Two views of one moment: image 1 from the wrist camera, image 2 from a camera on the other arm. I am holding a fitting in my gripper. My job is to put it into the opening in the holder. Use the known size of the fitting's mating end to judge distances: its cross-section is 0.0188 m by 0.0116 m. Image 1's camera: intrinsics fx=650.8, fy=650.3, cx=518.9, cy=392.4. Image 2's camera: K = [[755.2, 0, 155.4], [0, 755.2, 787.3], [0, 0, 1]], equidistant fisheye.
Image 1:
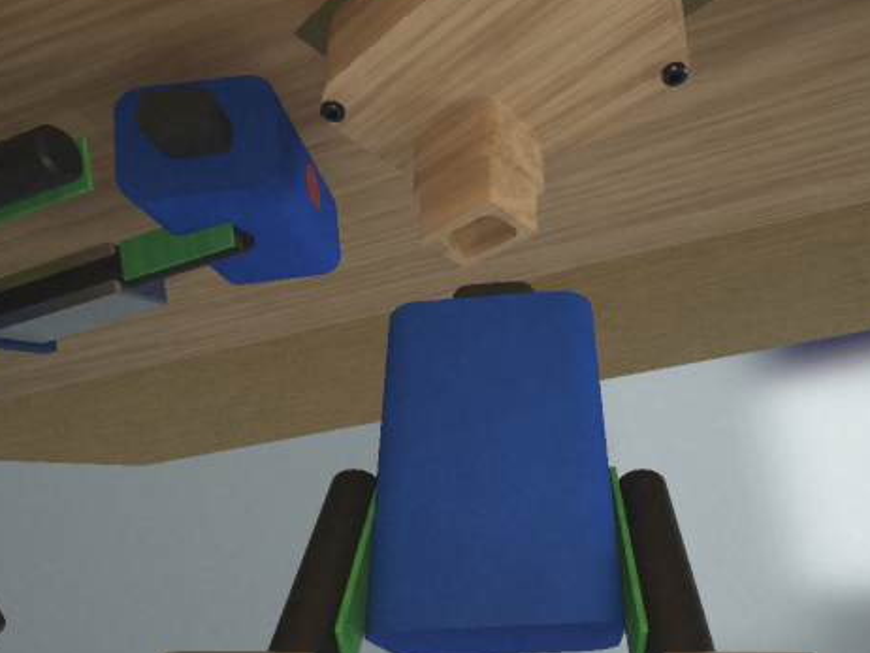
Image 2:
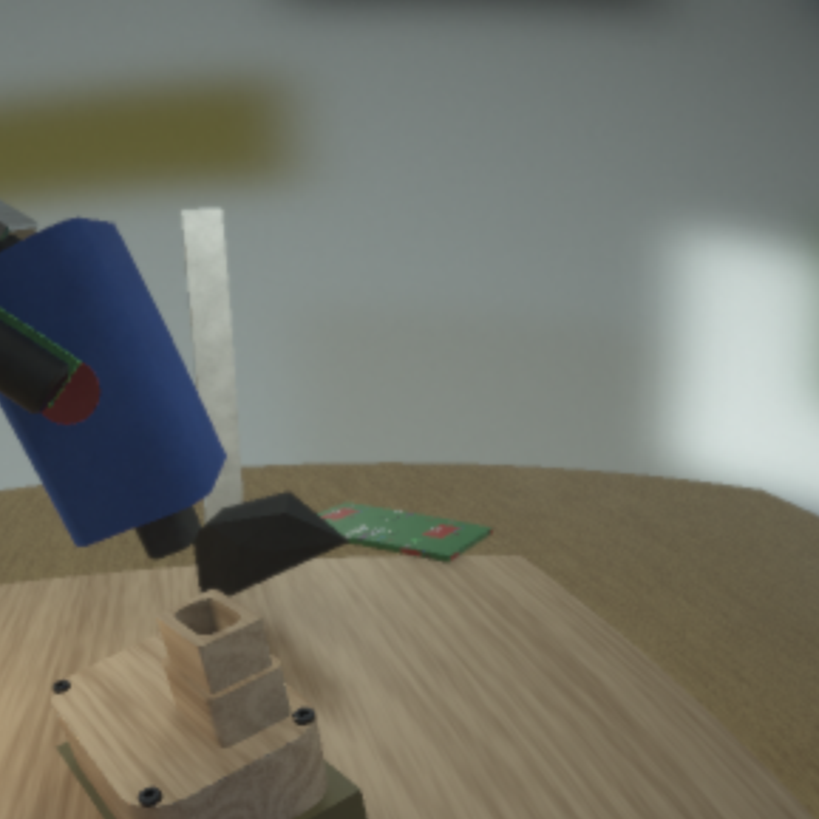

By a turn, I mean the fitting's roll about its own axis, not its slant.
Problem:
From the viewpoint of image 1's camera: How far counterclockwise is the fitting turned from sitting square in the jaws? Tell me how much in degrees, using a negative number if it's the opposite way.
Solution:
5
